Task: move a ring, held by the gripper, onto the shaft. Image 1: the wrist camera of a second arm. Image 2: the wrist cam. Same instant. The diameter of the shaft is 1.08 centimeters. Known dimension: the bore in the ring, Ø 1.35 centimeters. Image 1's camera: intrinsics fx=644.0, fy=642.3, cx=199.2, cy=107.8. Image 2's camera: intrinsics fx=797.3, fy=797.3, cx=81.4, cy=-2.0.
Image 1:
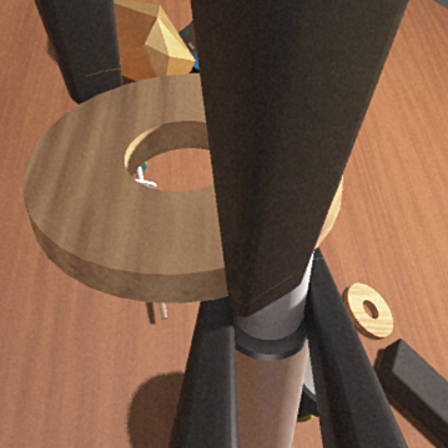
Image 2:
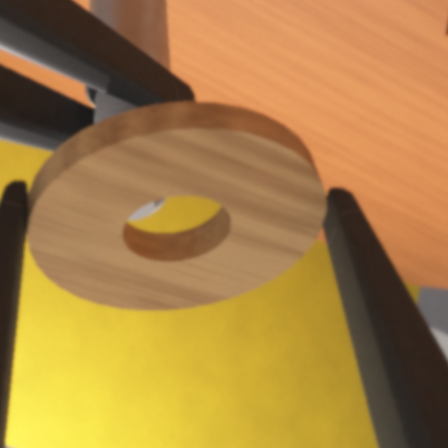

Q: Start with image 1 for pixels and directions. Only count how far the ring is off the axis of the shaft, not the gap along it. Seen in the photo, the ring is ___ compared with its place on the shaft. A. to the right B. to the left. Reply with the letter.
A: B
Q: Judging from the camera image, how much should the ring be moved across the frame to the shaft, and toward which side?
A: 11.5 mm toward the right
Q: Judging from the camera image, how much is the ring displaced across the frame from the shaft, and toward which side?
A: 11.5 mm toward the left
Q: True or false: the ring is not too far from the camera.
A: True
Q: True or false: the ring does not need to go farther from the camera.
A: False
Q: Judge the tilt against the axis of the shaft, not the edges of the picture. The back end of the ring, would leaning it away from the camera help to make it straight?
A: No
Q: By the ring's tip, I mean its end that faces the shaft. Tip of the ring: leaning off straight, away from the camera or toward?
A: Toward
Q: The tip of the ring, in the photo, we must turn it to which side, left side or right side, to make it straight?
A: left
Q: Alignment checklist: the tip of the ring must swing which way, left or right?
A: left
